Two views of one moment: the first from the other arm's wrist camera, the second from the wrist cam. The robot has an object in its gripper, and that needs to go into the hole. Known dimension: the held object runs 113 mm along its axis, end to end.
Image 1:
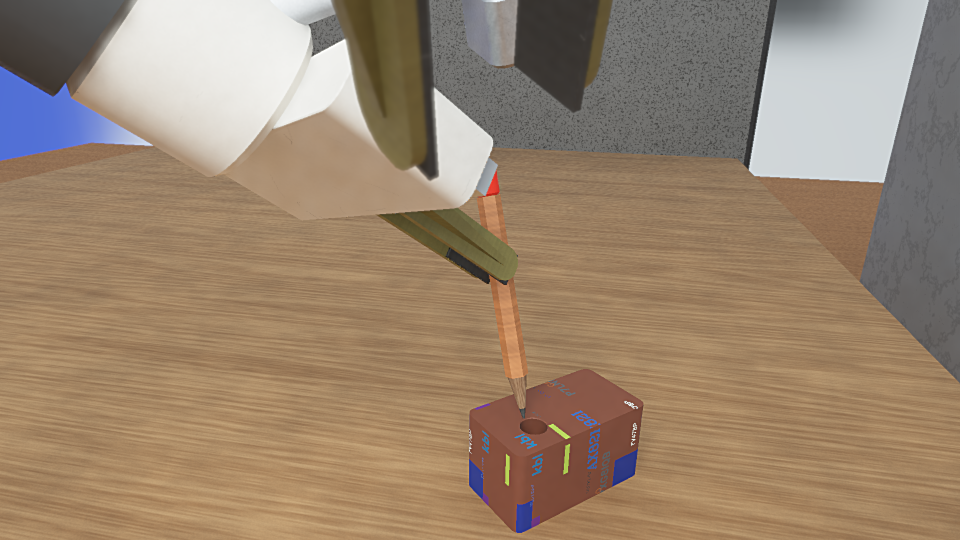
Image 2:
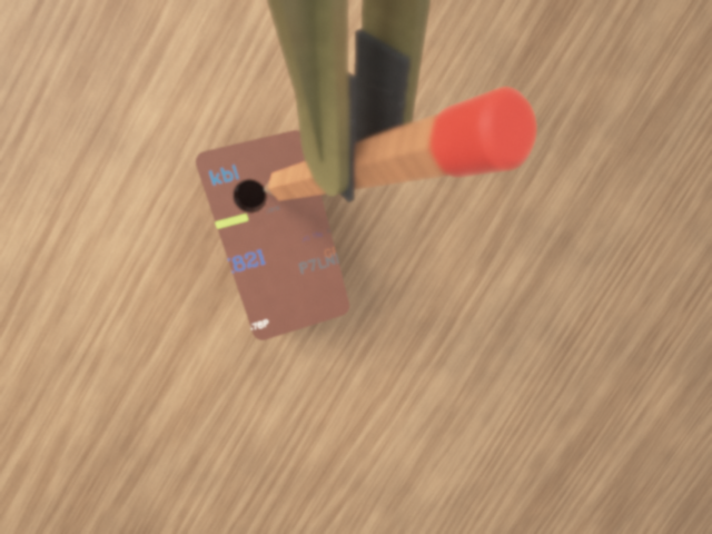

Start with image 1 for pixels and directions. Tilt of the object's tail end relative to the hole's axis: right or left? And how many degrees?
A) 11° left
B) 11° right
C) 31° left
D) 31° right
A
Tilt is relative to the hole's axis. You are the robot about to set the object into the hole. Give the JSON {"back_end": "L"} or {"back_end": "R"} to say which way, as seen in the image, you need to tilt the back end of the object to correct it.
{"back_end": "R"}
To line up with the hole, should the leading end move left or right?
right
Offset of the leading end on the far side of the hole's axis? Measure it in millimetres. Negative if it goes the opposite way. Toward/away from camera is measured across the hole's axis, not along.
+3.8
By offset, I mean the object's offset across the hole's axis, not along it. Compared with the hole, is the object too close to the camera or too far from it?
Too far
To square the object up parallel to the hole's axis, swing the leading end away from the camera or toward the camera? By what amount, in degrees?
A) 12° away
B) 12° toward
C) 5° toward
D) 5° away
A
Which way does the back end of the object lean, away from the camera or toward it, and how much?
Away from the camera, 12 degrees.
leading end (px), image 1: [523, 418]
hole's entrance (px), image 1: [533, 426]
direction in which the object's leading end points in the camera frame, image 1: [0.16, 0.98, 0.13]
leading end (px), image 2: [264, 189]
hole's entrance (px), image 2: [250, 196]
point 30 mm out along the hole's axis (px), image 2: [249, 200]
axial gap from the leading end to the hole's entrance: 1.1 mm
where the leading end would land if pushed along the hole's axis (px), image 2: [264, 189]
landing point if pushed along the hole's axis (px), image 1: [523, 420]
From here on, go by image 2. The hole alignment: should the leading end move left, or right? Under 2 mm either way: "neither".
left
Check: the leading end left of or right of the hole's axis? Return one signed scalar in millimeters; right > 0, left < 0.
+5.4
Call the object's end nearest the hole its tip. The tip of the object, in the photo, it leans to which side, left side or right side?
left
